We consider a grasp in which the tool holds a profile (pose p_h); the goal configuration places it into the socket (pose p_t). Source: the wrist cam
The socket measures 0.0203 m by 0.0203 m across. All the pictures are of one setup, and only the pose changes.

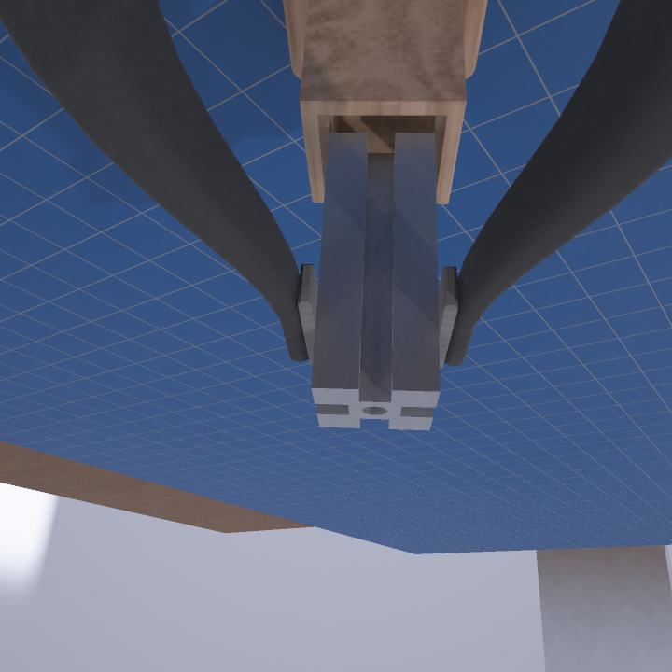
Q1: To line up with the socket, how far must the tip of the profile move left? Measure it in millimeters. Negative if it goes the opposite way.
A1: 0.0

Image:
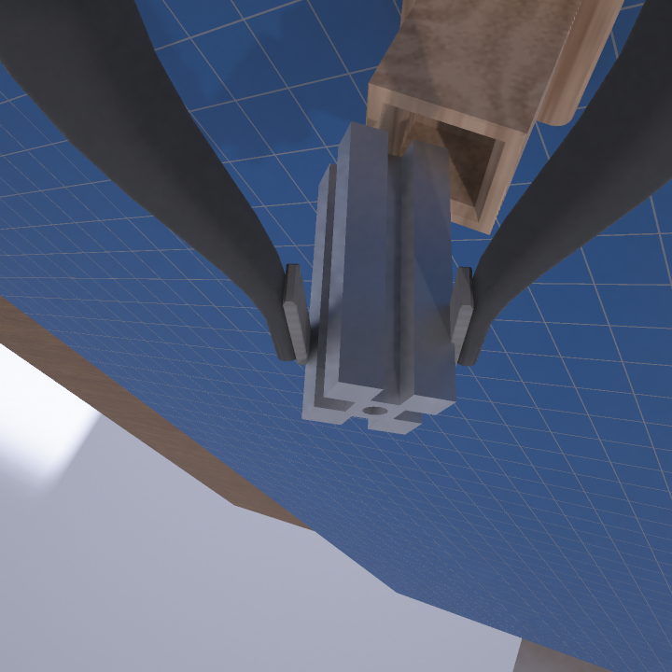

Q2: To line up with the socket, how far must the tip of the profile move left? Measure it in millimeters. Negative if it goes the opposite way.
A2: -9.4

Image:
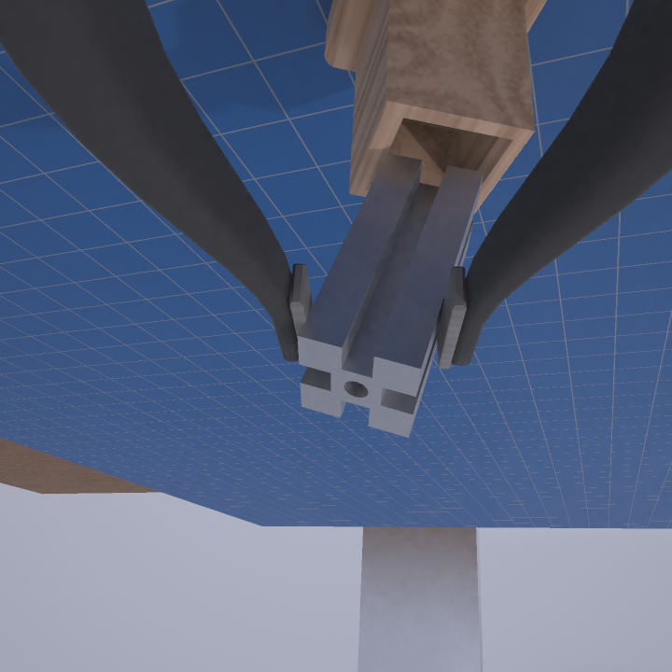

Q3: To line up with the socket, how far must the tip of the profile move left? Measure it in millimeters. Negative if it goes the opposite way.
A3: -1.2

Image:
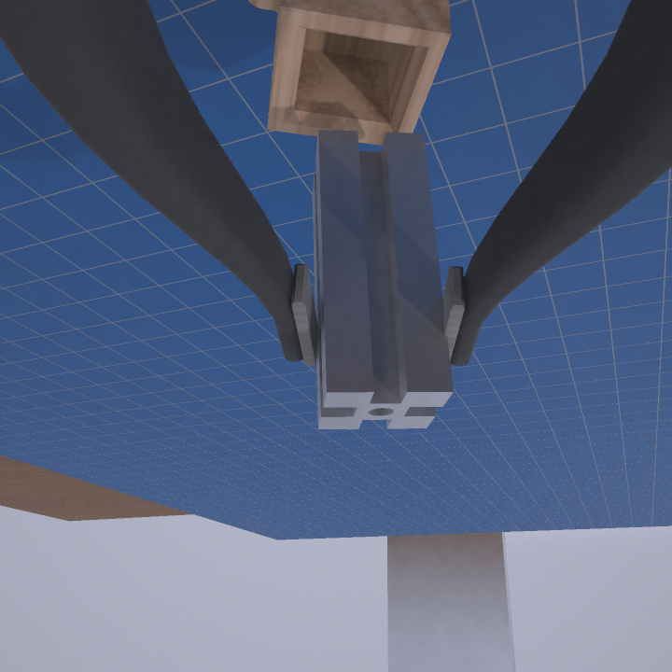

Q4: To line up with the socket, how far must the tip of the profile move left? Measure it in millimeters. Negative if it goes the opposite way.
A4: +3.0

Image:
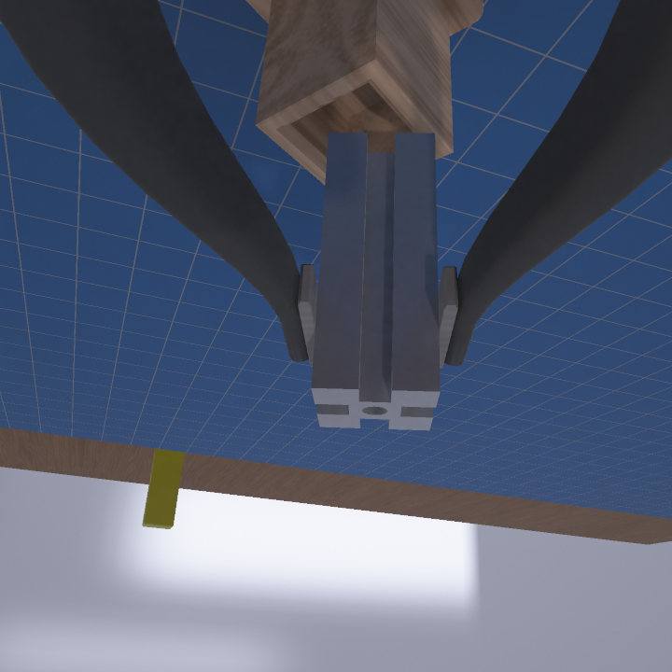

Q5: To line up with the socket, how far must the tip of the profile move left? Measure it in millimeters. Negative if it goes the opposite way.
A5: +5.3
